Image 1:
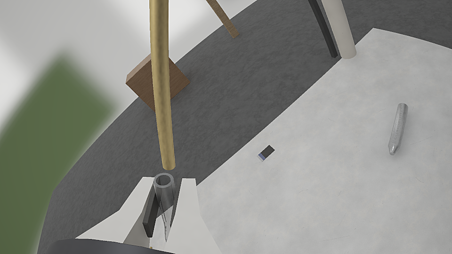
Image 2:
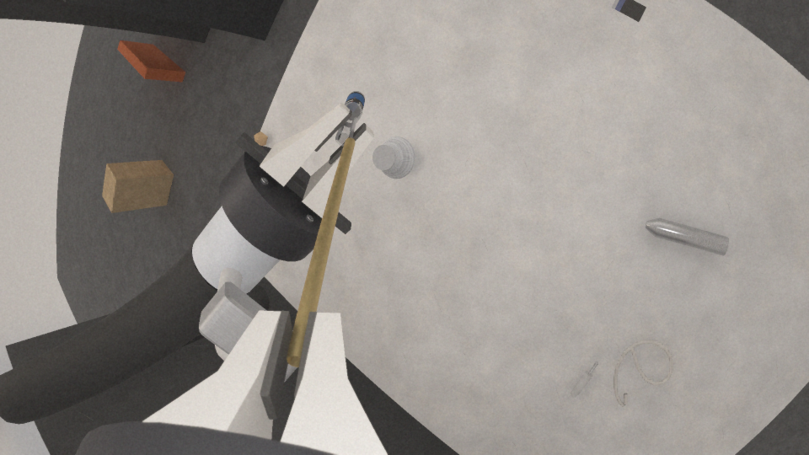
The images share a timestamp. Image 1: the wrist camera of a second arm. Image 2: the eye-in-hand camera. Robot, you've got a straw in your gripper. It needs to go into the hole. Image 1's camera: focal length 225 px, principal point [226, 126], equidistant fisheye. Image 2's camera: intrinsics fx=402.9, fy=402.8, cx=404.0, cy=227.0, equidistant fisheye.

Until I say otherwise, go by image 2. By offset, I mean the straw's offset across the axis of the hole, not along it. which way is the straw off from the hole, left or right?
right

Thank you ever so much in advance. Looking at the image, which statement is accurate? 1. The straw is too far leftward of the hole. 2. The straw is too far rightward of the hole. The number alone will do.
2

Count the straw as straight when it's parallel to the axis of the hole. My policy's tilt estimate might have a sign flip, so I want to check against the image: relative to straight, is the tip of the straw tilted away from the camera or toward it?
The tip is tilted toward the camera.

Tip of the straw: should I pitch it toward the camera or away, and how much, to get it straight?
Away, 5°

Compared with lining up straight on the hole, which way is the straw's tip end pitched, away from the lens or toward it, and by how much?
Toward the lens, 5°
